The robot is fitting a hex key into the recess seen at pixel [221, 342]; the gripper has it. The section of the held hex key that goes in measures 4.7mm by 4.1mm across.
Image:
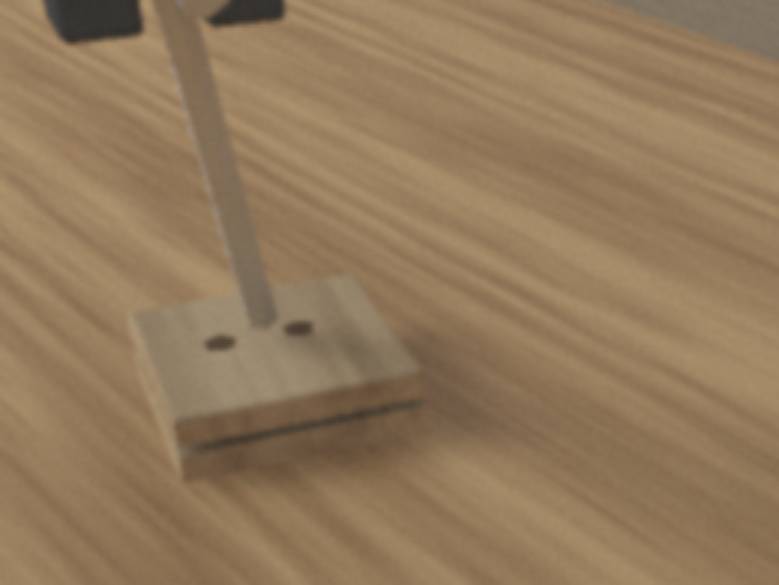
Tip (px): (262, 318)
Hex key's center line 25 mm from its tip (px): (229, 201)
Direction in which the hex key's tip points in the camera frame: [0.02, 0.49, 0.87]
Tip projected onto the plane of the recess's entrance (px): (264, 335)
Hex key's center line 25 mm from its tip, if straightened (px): (244, 149)
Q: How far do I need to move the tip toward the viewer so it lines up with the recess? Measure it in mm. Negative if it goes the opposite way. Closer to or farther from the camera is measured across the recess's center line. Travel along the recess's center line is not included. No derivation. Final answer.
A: 1
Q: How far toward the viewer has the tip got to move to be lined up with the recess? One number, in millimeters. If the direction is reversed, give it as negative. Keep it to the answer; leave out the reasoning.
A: 1
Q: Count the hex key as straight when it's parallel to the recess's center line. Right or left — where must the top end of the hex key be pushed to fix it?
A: It must be pushed to the right.
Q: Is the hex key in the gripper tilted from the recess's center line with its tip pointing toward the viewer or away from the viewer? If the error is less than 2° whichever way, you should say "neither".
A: Away
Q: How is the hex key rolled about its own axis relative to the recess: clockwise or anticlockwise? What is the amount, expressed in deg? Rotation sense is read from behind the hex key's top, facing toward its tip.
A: Hard to tell from this view: probably between 36° clockwise and 5° anticlockwise. A closer look or another angle would help.
